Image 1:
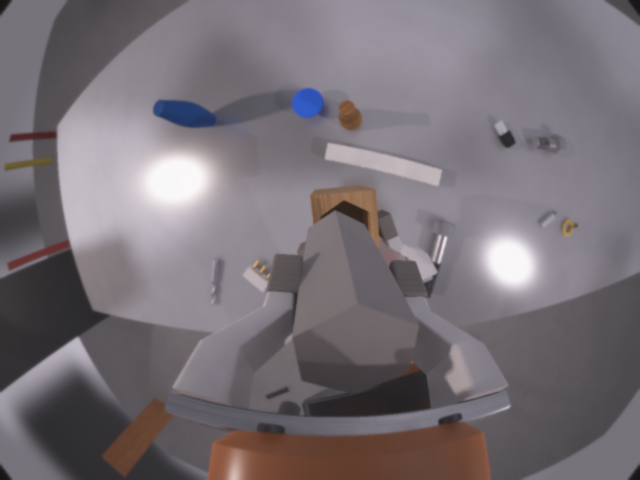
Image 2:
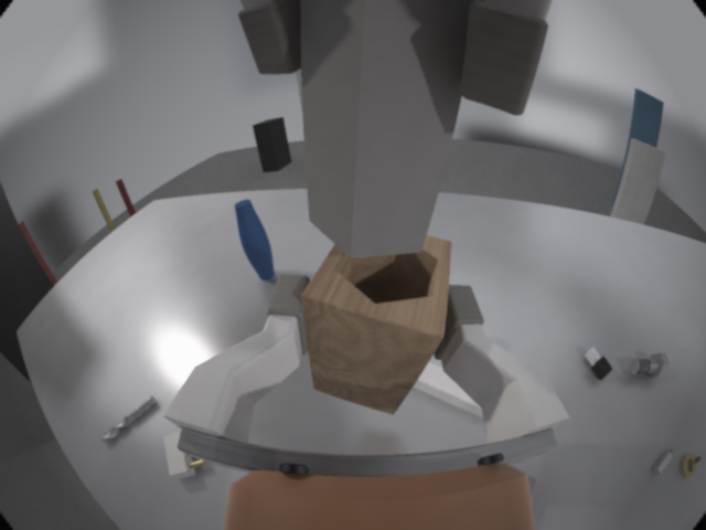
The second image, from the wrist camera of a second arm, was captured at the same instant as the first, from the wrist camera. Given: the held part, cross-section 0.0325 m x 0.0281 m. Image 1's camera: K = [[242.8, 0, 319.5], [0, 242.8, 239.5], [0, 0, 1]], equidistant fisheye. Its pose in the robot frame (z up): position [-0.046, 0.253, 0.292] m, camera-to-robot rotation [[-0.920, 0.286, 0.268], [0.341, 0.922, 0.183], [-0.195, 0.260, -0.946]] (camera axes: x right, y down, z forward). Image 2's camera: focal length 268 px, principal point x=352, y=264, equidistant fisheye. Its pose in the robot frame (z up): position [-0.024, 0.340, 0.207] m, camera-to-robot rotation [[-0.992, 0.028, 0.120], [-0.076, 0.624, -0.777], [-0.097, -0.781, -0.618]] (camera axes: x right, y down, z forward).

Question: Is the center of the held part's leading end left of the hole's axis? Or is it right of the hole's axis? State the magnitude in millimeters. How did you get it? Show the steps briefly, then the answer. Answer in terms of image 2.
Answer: Tip at x=373, y=216, hole at x=389, y=263
Gap along the axis ≈ 16.2 mm
Pushed straight in, it lands at x=367, y=263
Its miss has a component of 22.1 px left
Scale that way ≈ 3.39 px/mm
Offset = 22.1 / 3.39 = 6.5 mm
=> Left, 6.5 mm
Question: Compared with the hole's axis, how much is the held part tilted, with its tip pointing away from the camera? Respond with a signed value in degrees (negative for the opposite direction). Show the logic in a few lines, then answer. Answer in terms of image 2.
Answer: Tip at x=373, y=216
30 mm back along its center line: x=385, y=98
If it were straight, that would be at x=387, y=96
The difference has a component of 1.7 px toward the camera
At about 0.52 px/mm, that's 1.7 / 0.52 = 3.3 mm
Its rear end leans asin(3.3 / 30) = 6° that way, so its tip points away from the camera
=> 6
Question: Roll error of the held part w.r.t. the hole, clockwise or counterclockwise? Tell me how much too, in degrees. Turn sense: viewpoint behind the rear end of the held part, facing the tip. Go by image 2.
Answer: Clockwise, 2 degrees
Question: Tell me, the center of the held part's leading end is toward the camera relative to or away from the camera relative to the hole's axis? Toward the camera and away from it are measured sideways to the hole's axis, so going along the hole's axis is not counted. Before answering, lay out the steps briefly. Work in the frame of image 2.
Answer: Image 2: tip at x=373, y=216, hole at x=389, y=263
Image 1: tip at x=337, y=241, hole at x=346, y=228
Let g be the gap along the axis, d the offset away from image 2's camera, and s the offset to the right in image 2
s ≈ -6.5 mm
In image 2 it looks 11.1 mm out along the axis: 0.76 g + 0.65 d + 0.03 s = 11.1
In image 1 it looks 4.3 mm out along the axis: 0.22 g - 0.97 d + 0.13 s = 4.3
Solving: g = 16.2 mm, d = -1.6 mm
=> Toward
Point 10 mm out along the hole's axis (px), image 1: x=347, y=232
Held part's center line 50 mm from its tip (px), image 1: x=347, y=297
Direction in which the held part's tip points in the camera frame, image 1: [0.00, -0.35, 0.94]
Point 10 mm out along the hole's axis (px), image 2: x=395, y=236
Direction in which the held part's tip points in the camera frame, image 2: [-0.04, 0.67, 0.74]
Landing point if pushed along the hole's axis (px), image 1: x=335, y=234
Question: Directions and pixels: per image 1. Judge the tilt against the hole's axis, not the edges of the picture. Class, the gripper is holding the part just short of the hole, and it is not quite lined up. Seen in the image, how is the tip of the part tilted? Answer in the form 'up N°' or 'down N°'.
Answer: up 6°
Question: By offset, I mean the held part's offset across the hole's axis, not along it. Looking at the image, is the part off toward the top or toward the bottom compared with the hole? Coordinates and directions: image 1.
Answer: It's off toward the bottom of the image.
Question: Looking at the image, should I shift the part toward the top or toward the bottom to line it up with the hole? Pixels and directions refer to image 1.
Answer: Shift it toward the top of the image.
